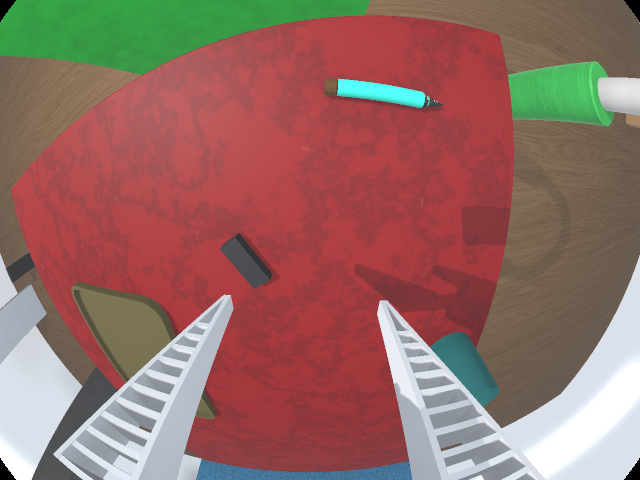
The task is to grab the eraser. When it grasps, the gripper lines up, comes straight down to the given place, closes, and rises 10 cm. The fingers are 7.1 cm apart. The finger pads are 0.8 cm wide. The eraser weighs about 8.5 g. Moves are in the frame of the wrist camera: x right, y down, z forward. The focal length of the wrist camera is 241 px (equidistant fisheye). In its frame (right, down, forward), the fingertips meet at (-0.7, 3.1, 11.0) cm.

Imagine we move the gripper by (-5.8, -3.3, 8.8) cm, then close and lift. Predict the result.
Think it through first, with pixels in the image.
Open fingertips: (206, 237) and (284, 239)
Their height above the table: 0.9 cm
Way in: clear.
The fingers overlap it by 0.2 cm from their tips.
They only catch its edge, so the first finger pushes it aside.
Answer: A finger catches its edge, and pushes it aside.

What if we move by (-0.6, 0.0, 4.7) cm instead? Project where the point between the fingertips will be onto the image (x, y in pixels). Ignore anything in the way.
(300, 287)

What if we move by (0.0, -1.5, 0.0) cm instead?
(304, 274)
